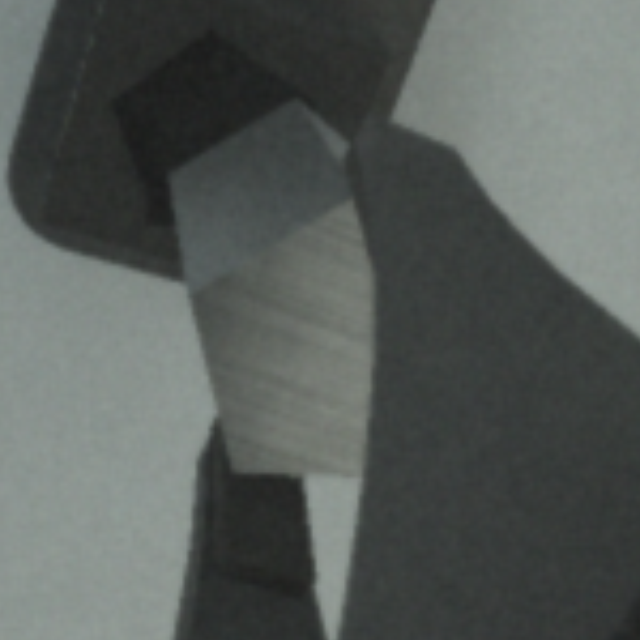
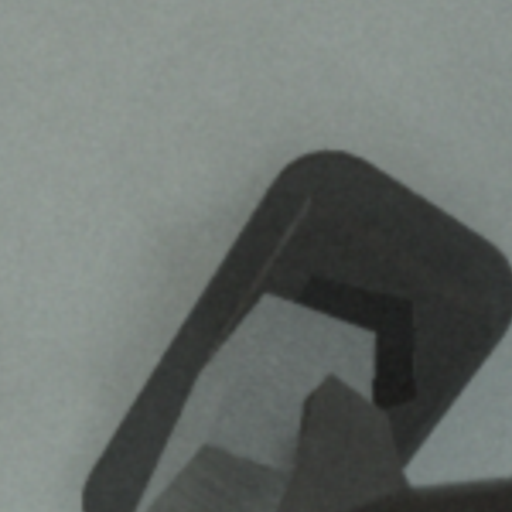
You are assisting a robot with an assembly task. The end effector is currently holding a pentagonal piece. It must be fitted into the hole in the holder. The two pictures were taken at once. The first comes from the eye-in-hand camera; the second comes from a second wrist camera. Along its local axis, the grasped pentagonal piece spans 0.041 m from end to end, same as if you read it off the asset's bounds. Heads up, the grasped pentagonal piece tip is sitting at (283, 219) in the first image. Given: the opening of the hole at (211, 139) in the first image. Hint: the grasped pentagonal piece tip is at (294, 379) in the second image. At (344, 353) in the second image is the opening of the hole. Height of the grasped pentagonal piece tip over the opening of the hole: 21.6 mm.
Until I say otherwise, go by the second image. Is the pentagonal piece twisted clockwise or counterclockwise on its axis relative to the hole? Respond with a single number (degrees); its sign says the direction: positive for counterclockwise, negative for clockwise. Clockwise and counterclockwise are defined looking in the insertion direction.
-5
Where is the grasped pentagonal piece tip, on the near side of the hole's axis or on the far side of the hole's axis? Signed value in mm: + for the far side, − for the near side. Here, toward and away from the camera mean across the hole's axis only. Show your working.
The second image: tip at (294, 379), hole at (344, 353)
The first image: tip at (283, 219), hole at (211, 139)
Let g be the gap along the axis, d the offset away from the second image's camera, and s the offset to the right in the second image
s ≈ -6.7 mm
In the second image it looks 4.2 mm out along the axis: 0.34 g + 0.94 d + 0.05 s = 4.2
In the first image it looks 9.2 mm out along the axis: 0.3 g - 0.95 d + 0.03 s = 9.2
Solving: g = 21.7 mm, d = -3.0 mm
Final answer: -3.0
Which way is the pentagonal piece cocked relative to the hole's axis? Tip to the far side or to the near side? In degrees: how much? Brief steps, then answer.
Tip at (294, 379)
30 mm back along its center line: (260, 495)
If it were straight, that would be at (275, 476)
The difference has a component of 21.5 px to the far side
At about 7.9 px/mm, that's 21.5 / 7.9 = 2.7 mm
Its back end leans asin(2.7 / 30) = 5° that way, so its tip points to the near side
Final answer: Near side, 5 deg
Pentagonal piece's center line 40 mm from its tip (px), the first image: (340, 351)
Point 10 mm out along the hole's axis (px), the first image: (213, 166)
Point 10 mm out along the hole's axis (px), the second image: (342, 377)
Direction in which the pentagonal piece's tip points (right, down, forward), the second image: [0.17, -0.47, 0.86]
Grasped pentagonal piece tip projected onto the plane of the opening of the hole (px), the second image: (304, 329)
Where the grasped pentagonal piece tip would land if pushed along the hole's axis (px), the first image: (269, 156)
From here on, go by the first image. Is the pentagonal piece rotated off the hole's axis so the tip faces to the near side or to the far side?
Far side
